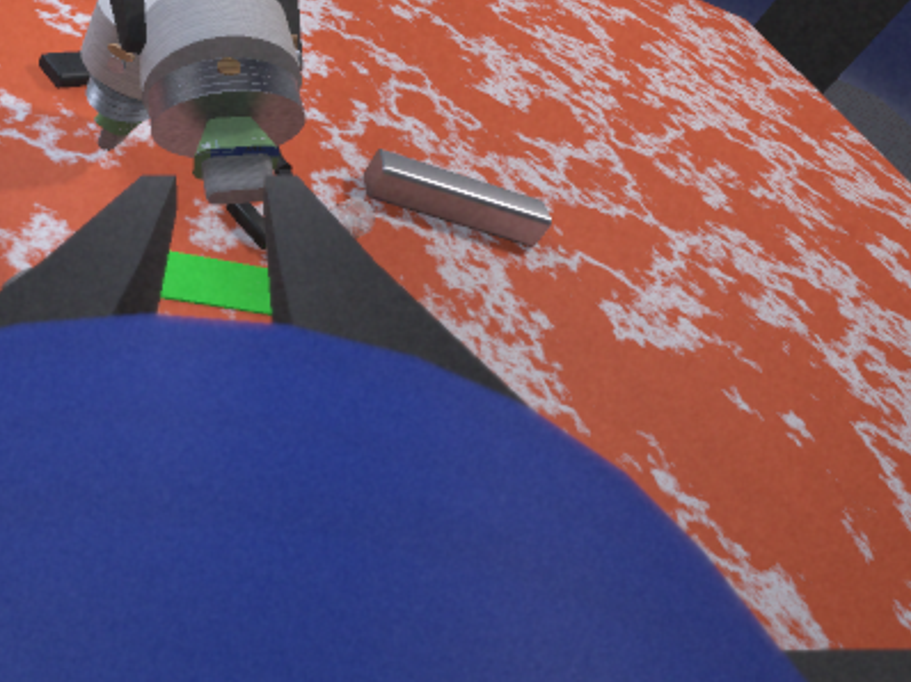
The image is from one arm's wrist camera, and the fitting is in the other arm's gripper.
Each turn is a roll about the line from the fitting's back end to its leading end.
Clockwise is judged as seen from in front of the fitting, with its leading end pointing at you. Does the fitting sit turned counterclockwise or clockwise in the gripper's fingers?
Counterclockwise

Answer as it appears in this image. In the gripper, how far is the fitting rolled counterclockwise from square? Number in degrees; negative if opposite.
19.3

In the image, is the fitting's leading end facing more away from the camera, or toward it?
Toward

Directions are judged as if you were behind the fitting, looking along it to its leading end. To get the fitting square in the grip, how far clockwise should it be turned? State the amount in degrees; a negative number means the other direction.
-19.3
